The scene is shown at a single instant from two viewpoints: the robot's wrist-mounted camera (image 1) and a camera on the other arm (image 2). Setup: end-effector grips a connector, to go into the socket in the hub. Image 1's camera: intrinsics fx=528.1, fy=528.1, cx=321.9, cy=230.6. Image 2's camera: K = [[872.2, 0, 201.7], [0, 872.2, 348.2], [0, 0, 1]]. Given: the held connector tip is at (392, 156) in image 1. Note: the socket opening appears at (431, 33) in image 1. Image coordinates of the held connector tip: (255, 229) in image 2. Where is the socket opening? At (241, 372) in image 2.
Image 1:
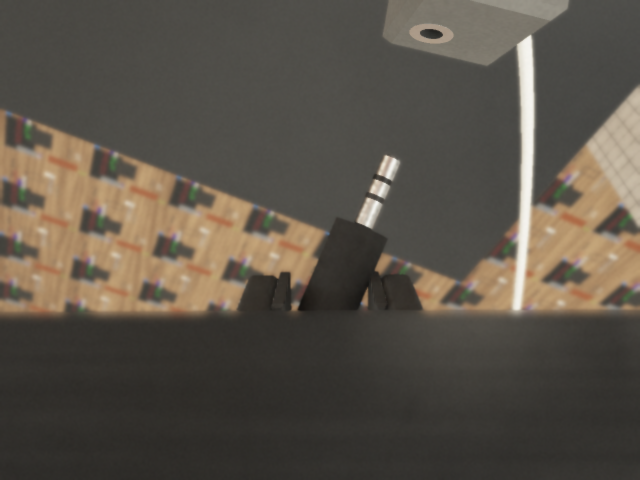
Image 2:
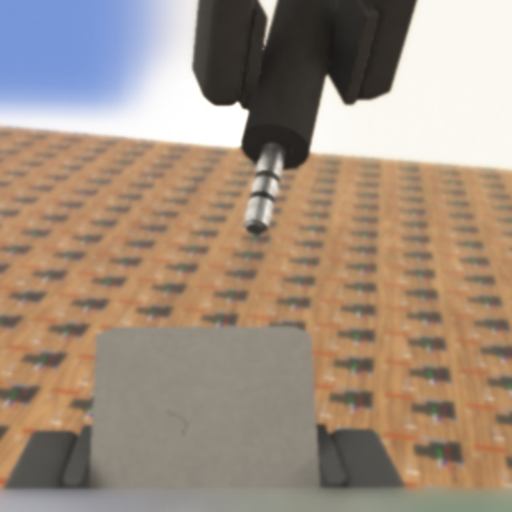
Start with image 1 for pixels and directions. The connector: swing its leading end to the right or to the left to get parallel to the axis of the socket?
Left
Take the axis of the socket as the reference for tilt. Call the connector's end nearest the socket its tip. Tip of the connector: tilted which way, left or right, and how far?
13° to the right
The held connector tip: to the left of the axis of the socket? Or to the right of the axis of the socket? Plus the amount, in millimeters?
Left, 3.2 mm
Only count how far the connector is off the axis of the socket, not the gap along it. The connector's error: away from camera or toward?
Away from the camera.
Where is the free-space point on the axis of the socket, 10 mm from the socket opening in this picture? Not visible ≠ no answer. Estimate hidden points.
(422, 89)
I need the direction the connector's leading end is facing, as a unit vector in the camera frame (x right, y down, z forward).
[0.39, -0.92, 0.04]
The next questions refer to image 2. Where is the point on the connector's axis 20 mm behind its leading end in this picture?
(282, 115)
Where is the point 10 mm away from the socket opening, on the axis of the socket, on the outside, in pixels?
(239, 299)
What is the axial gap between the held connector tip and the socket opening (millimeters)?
22.0 mm
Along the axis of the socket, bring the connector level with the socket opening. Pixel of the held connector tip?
(259, 382)
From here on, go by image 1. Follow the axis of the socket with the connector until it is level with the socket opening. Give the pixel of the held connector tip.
(412, 37)
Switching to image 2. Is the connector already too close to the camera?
No
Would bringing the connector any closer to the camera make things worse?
No
